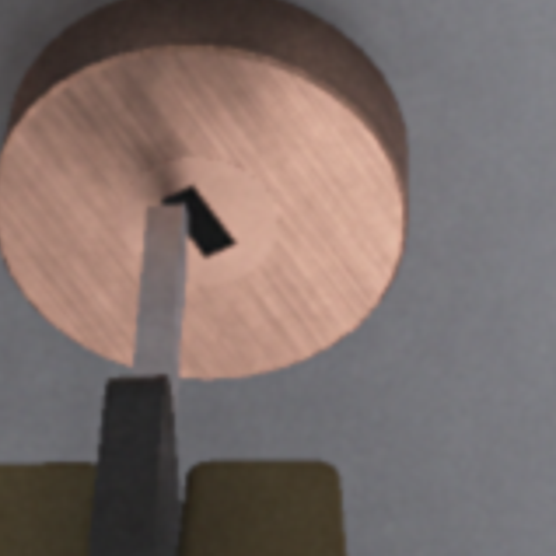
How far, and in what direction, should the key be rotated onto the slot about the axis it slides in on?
28 degrees counterclockwise

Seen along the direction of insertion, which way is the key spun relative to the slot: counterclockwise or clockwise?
It's spun clockwise.

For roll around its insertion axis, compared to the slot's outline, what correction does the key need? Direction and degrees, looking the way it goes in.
Counterclockwise 28°

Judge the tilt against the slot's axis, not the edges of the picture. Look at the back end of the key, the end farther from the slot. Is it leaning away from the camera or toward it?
Toward it

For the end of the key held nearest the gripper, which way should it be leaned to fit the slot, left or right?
left

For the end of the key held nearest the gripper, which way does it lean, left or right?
right

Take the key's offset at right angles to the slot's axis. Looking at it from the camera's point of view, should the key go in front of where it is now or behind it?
behind

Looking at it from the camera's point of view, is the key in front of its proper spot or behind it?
front

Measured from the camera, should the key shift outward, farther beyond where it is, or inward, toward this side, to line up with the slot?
Outward

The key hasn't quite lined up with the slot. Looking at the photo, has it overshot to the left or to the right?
It has overshot to the left.

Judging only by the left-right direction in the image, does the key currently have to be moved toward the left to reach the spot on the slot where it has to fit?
No
